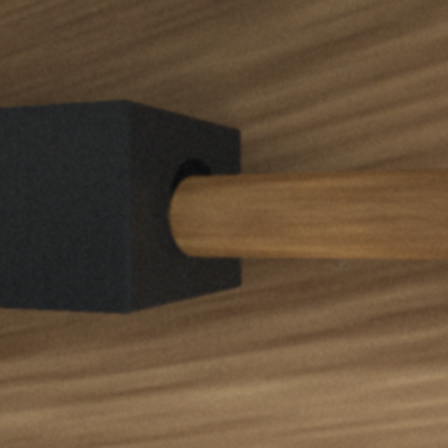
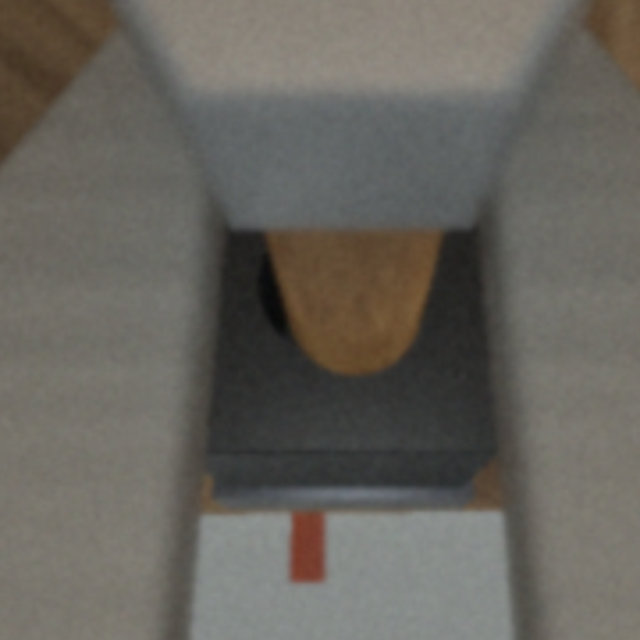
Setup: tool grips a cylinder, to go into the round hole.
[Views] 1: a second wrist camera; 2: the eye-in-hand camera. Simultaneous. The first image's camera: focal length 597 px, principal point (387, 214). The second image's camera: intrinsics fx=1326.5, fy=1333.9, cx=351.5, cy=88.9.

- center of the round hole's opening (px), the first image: (196, 200)
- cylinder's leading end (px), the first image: (187, 216)
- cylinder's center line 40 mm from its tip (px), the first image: (428, 214)
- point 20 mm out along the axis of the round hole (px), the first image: (306, 199)
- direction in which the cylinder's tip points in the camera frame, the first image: [-0.96, 0.01, 0.28]
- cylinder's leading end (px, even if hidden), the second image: (355, 309)
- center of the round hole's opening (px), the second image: (328, 282)
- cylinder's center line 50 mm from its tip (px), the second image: (353, 163)
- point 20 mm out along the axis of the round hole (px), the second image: (324, 231)
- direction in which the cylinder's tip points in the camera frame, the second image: [0.00, 0.34, 0.94]
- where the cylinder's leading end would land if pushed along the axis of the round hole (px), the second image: (355, 310)
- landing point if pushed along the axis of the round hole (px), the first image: (186, 216)
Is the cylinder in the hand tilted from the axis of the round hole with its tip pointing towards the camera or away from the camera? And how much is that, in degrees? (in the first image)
away, 1°
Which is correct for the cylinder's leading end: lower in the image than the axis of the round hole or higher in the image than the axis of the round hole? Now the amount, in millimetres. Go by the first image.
lower, 2.6 mm
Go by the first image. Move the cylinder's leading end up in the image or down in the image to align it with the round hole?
up
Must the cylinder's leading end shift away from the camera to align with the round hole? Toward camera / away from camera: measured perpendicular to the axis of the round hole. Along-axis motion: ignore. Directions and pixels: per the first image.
yes
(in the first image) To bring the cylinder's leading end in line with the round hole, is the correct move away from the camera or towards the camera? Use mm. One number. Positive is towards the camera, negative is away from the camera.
-2.8
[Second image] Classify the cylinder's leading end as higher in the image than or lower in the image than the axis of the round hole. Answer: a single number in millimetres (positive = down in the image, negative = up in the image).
+2.8
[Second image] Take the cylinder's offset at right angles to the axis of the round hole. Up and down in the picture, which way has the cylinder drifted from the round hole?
Down
